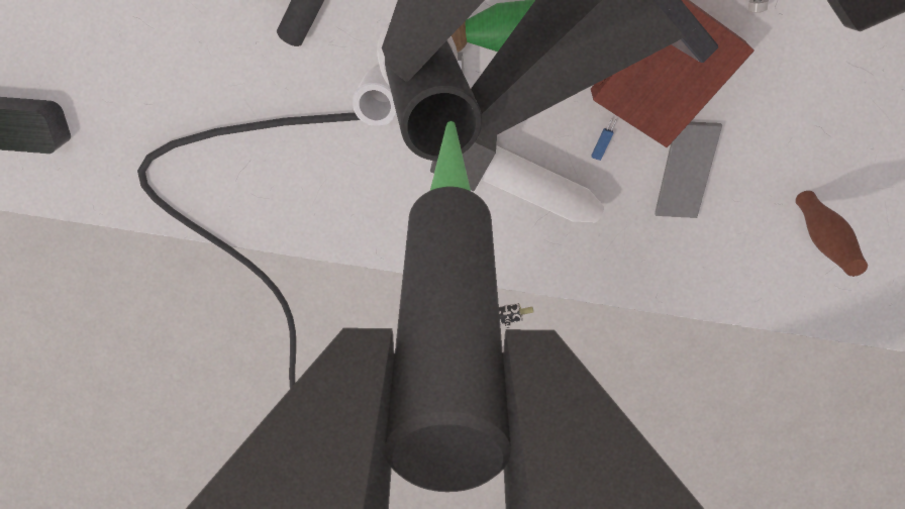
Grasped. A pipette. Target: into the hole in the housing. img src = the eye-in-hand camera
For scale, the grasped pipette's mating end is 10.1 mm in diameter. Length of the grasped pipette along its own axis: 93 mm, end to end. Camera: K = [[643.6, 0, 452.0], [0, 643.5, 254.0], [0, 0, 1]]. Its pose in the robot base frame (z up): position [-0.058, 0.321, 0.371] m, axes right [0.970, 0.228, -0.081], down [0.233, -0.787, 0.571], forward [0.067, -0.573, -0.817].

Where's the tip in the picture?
x=450, y=125
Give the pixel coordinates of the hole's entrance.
x=441, y=125
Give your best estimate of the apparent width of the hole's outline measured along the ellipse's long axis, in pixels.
69 px
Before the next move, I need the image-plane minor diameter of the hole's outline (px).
62 px
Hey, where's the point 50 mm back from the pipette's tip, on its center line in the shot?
x=449, y=250
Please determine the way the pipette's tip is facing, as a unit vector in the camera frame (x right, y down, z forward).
[0.00, -0.60, 0.80]
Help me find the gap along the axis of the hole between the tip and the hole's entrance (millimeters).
7.1 mm
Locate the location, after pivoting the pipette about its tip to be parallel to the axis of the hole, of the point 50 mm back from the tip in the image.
x=500, y=254
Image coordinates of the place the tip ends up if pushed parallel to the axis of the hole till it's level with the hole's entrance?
x=445, y=112
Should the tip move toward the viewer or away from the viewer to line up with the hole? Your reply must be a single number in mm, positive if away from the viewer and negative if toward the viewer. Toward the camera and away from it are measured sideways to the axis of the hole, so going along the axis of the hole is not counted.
3.1
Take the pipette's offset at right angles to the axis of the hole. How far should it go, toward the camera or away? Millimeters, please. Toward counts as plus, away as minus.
-3.1 mm
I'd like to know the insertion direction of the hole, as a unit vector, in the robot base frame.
[-0.26, 0.00, -0.97]
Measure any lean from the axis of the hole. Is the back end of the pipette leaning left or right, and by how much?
Left, 9.3°
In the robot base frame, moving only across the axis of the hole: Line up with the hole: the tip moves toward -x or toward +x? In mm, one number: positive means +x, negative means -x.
-0.2
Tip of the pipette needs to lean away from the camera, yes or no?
No
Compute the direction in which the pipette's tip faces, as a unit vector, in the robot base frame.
[-0.08, 0.01, -1.00]
